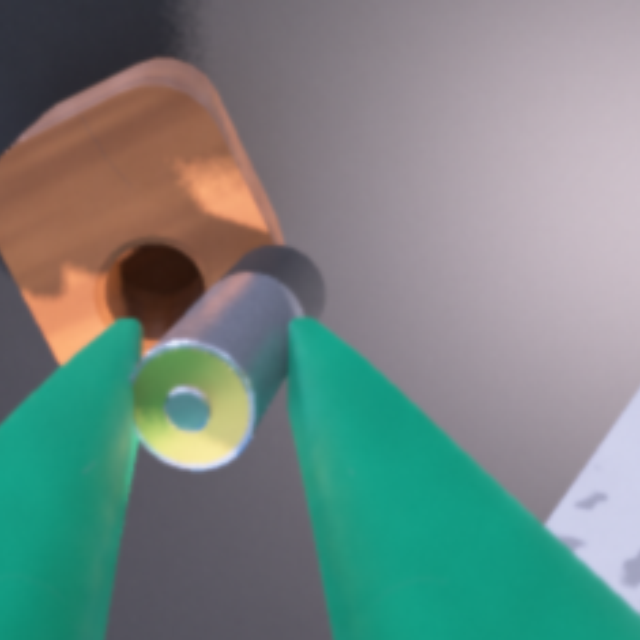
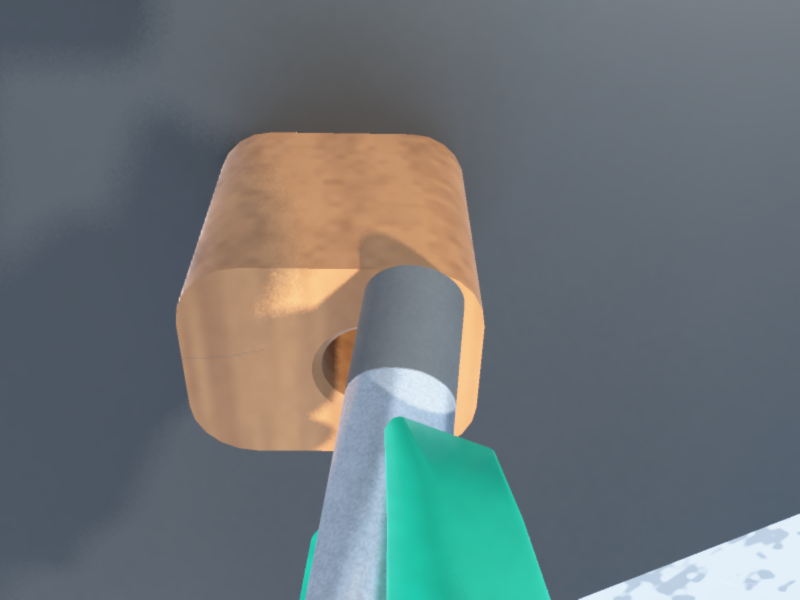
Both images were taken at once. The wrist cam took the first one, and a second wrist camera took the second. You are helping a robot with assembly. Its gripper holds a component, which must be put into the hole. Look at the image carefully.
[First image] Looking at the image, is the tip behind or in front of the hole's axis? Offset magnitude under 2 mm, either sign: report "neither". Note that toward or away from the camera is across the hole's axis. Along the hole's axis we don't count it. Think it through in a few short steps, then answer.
The first image: tip at [276, 292], hole at [154, 295]
The second image: tip at [414, 298], hole at [369, 371]
Let g be the gap along the axis, d the offset away from the first image's camera, and s the offset to the right in the first image
s ≈ 17.7 mm
In the first image it looks -3.2 mm out along the axis: 0.28 g + 0.95 d - 0.17 s = -3.2
In the second image it looks -10.3 mm out along the axis: 0.65 g + 0.31 d - 0.69 s = -10.3
Solving: g = 3.5 mm, d = -1.2 mm
Answer: neither
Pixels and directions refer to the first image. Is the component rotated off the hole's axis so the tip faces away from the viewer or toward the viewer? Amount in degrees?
Away, 1°
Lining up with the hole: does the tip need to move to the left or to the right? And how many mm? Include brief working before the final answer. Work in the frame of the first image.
Tip at [276, 292], hole at [154, 295]
Gap along the axis ≈ 3.5 mm
Pushed straight in, it lands at [275, 286]
Its miss has a component of 120.8 px to the right
Scale that way ≈ 6.83 px/mm
Offset = 120.8 / 6.83 = 17.7 mm
Answer: Left, 17.7 mm
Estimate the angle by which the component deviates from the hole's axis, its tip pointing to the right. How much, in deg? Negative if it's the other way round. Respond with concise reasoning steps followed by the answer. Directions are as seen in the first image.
Tip at [276, 292]
50 mm back along its center line: [189, 407]
If it were straight, that would be at [301, 422]
The difference has a component of 111.8 px to the left
At about 9.6 px/mm, that's 111.8 / 9.6 = 11.6 mm
Its back end leans asin(11.6 / 50) = 13° that way, so its tip points to the right
Answer: 13
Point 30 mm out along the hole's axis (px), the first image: [143, 361]
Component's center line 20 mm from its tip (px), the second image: [398, 415]
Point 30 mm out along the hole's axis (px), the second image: [365, 524]
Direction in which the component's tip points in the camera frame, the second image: [0.11, -0.74, 0.66]
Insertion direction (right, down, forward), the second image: [-0.01, -0.60, 0.80]
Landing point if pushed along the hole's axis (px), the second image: [413, 284]
